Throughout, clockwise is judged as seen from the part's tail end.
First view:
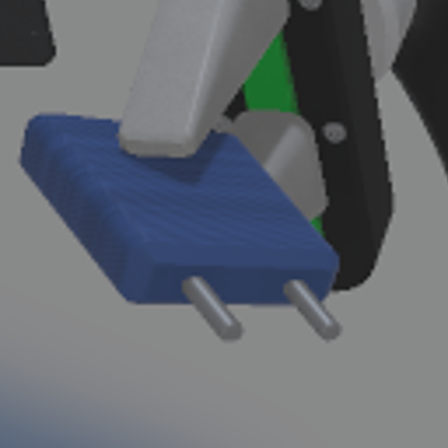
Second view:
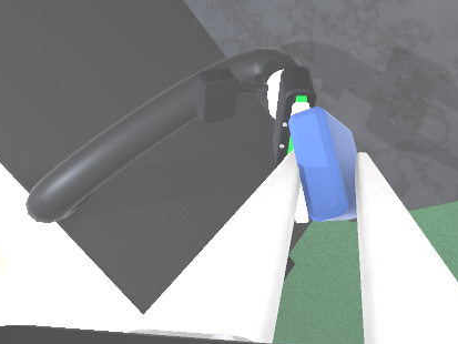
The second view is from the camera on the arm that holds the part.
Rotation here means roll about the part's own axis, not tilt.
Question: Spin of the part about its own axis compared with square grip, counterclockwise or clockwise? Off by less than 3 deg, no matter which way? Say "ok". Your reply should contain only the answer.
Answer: counterclockwise
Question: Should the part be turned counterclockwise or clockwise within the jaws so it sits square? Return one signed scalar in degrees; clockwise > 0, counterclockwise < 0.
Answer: 18
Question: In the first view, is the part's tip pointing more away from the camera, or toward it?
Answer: toward
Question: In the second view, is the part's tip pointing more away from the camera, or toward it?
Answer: away
